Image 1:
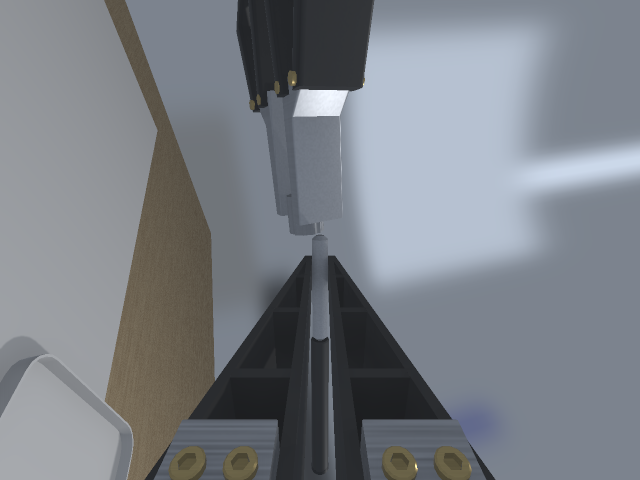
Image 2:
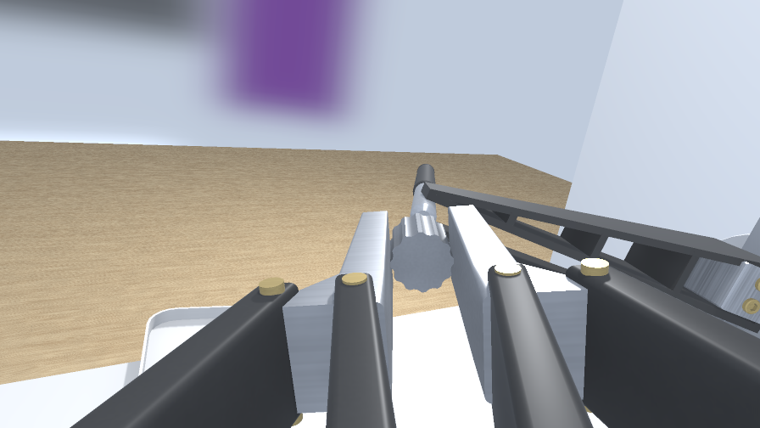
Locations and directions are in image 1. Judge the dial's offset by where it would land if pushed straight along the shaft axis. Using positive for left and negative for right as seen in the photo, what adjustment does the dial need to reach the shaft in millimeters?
-6.6 mm

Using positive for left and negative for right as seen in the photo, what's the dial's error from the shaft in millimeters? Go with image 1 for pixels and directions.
+6.6 mm

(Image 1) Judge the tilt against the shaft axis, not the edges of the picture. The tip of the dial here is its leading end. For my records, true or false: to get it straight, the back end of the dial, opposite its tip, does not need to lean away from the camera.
False

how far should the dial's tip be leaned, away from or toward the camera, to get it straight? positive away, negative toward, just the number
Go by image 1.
-6°

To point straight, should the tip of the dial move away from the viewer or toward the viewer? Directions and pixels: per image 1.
toward

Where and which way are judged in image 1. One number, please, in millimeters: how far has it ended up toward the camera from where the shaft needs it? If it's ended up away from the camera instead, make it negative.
+1.2 mm

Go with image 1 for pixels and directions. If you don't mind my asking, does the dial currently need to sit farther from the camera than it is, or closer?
farther

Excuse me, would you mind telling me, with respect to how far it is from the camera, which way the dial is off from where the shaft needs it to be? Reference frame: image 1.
Too near the camera

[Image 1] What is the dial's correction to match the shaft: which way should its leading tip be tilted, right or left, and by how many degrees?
Left, 4 degrees
